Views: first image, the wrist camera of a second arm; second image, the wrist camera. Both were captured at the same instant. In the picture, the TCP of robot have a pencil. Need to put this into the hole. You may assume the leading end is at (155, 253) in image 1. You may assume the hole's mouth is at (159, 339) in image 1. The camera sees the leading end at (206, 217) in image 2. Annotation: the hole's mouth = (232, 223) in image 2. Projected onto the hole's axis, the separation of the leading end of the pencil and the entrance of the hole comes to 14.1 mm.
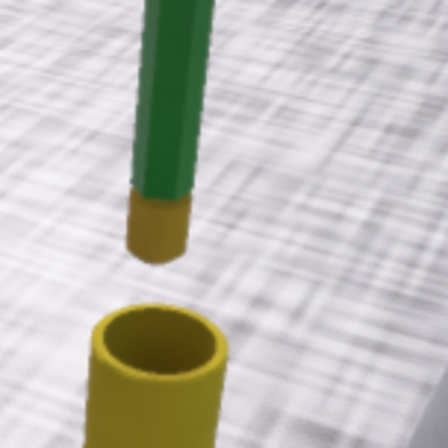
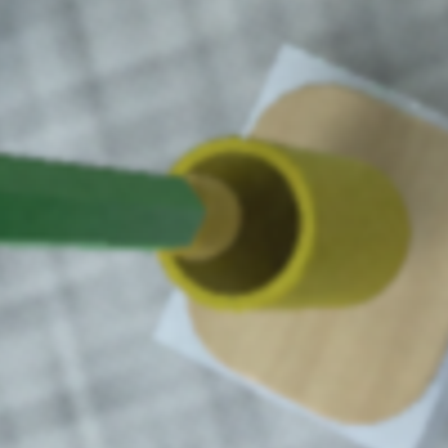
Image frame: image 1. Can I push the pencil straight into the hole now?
Yes. It's lined up and straight, so push it straight in.
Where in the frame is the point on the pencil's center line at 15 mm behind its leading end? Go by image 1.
(166, 137)
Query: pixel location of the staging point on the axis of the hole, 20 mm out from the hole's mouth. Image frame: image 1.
(174, 201)
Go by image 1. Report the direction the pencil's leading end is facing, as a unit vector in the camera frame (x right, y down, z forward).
[0.00, 0.83, 0.56]
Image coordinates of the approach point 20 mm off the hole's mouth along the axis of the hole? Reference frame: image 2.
(151, 216)
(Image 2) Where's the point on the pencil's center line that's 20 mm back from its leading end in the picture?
(114, 209)
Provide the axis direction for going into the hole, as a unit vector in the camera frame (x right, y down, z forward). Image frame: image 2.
[0.22, 0.02, 0.97]
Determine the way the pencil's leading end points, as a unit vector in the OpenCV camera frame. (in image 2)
[0.22, 0.02, 0.97]
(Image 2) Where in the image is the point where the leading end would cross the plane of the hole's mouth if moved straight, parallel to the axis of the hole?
(259, 222)
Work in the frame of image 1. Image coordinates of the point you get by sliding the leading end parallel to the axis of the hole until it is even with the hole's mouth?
(145, 349)
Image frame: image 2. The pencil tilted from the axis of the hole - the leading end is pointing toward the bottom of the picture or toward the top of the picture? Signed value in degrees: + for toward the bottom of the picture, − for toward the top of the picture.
-0.2
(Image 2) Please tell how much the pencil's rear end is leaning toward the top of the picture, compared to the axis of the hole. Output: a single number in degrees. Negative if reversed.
-0.2
